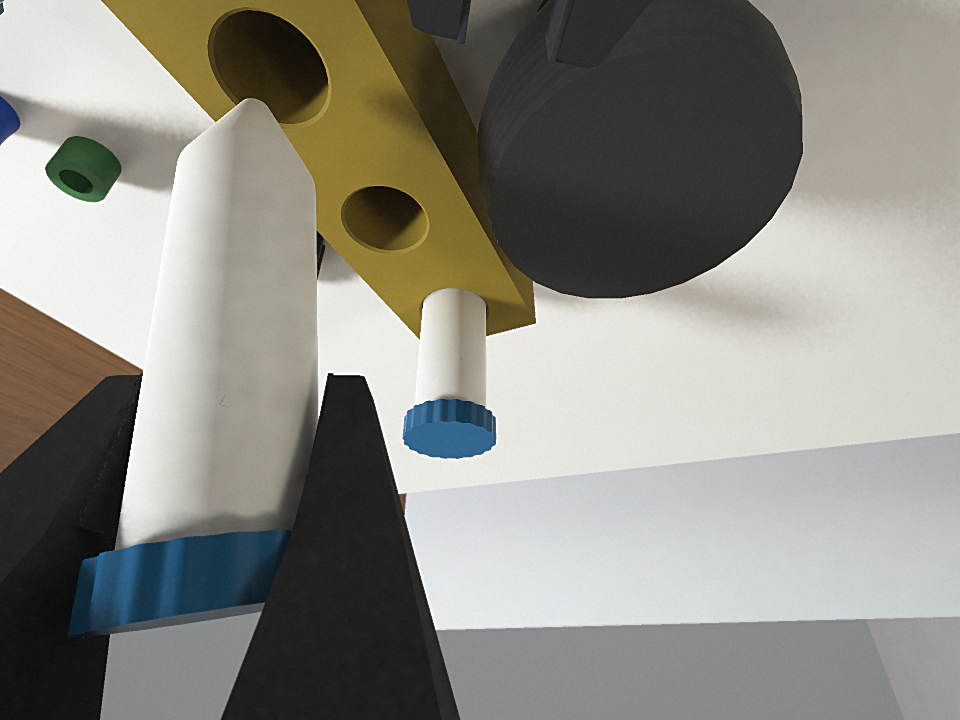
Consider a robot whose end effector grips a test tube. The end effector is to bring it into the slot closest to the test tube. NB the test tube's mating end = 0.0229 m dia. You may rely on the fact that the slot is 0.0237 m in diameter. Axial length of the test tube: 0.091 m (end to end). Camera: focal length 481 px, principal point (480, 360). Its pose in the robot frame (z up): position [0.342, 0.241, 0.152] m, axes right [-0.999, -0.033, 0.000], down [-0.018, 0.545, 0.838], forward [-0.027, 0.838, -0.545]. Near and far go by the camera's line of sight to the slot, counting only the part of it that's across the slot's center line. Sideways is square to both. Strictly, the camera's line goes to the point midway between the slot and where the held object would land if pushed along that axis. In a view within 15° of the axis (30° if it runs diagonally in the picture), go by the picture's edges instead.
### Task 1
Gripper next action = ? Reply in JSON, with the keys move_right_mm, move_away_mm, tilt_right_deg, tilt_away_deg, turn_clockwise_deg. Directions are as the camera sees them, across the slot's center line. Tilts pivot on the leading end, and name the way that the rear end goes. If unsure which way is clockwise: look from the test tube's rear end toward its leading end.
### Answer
{"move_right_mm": -0.1, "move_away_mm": 0.2, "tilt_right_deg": -11, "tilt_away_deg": 0, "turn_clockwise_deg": 0}

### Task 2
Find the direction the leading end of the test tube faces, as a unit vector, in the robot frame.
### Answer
[0.16, -0.12, -0.98]

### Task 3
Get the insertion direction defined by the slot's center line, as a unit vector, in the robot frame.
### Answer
[0.00, 0.00, -1.00]

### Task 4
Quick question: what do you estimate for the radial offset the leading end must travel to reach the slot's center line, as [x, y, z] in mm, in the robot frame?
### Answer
[0.2, 0.1, 0.0]

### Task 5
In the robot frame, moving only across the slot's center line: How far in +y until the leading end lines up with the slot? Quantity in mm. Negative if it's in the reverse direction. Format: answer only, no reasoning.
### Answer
0.1

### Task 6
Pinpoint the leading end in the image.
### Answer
(255, 111)

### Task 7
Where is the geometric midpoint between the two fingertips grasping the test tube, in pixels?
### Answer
(246, 384)

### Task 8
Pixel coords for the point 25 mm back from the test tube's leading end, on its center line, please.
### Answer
(248, 204)

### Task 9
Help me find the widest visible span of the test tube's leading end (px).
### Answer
33

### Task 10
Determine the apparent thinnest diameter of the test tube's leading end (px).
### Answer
23

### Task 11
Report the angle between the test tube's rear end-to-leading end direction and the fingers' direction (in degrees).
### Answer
11.5

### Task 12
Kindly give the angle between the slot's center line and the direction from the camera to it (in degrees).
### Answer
32.8

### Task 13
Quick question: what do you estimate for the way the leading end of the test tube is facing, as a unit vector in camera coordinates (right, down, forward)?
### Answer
[-0.16, -0.89, 0.43]

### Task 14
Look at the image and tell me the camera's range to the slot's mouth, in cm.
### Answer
13.0 cm

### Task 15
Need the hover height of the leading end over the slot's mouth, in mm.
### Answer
14.7

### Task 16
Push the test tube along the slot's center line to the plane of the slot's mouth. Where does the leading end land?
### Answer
(272, 73)

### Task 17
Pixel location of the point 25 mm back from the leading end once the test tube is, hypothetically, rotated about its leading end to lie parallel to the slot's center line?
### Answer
(218, 191)

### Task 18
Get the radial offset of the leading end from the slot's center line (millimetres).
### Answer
0.2
